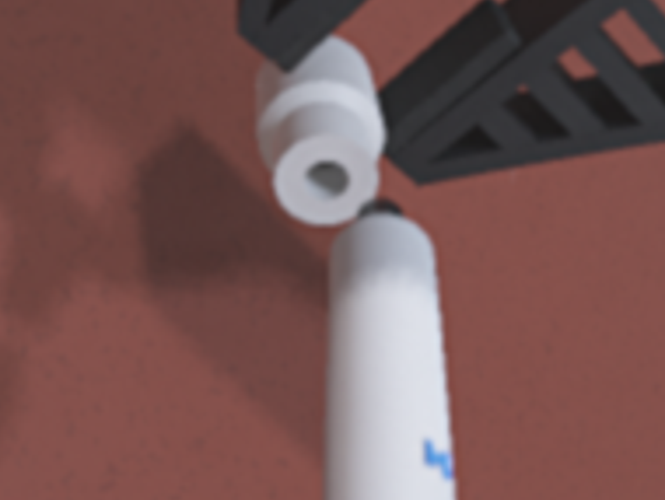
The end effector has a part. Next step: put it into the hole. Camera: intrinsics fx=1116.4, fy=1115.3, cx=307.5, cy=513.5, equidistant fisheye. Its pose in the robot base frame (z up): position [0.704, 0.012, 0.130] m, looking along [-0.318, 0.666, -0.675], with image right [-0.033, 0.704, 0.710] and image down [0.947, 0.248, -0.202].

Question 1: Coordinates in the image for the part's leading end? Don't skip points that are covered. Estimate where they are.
[380, 217]
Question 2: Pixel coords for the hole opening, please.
[326, 180]
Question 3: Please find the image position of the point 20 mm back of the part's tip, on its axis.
[384, 356]
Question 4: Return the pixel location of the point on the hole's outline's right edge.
[349, 176]
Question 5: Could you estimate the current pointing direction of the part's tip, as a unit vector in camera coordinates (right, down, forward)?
[0.04, -0.72, 0.69]
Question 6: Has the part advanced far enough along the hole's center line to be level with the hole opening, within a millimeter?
no
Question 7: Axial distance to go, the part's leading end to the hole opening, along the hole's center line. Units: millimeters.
10.0 mm
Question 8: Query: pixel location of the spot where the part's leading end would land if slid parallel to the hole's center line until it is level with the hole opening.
[369, 164]
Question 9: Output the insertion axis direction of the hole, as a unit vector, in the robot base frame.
[-0.90, 0.25, -0.36]
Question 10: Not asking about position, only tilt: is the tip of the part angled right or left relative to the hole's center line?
right
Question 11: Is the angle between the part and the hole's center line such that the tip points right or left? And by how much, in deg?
right, 4.9°
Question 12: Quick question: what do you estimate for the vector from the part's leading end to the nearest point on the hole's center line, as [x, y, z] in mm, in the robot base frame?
[1.0, -1.8, -3.8]
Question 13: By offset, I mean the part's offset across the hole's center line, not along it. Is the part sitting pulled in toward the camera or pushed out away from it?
Pulled in toward the camera, 1.0 mm.
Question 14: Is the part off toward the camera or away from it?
toward
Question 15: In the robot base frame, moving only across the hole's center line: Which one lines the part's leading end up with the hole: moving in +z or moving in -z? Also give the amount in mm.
-z, 3.8 mm
